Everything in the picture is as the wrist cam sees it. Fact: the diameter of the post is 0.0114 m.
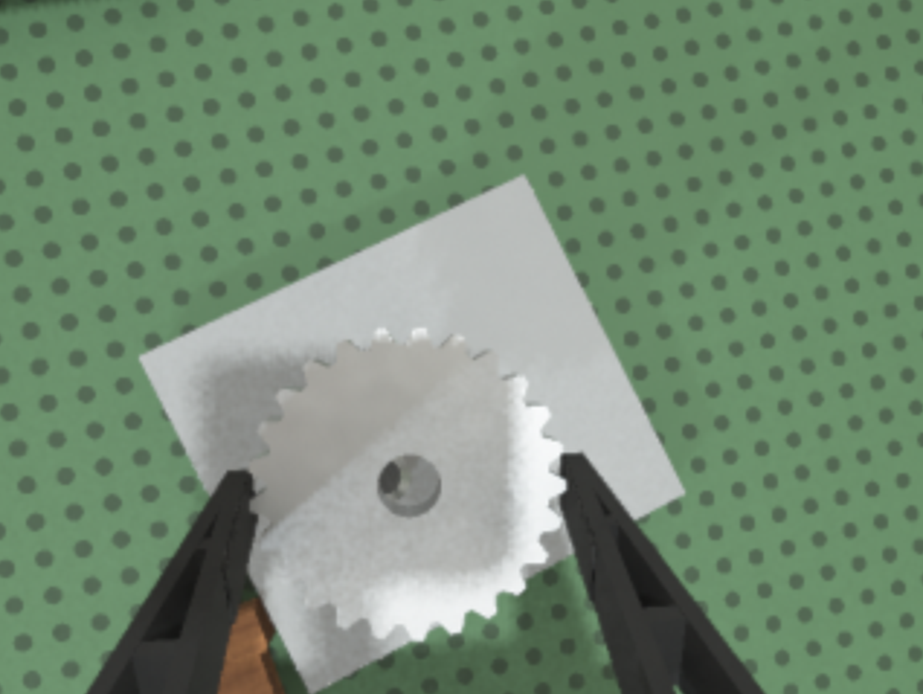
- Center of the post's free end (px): [383, 476]
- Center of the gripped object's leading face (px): [408, 476]
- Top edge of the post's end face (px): [383, 458]
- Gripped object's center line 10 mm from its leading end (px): [409, 484]
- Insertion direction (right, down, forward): [-0.12, 0.06, 0.99]
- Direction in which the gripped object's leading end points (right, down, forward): [-0.10, -0.09, 0.99]
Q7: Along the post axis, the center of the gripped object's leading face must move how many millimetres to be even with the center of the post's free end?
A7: Can't tell exactly from nearly end-on: roughly 1 to 21 mm. A side view would help.
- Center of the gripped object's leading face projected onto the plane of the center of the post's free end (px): [407, 476]
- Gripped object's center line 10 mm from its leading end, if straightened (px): [410, 477]
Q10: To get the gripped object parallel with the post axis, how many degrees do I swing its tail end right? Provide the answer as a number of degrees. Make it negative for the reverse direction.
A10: 1
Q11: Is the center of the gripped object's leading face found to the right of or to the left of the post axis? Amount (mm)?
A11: Right, 5.0 mm
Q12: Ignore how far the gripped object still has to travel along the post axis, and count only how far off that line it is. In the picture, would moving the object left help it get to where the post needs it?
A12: Yes
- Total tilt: 8°
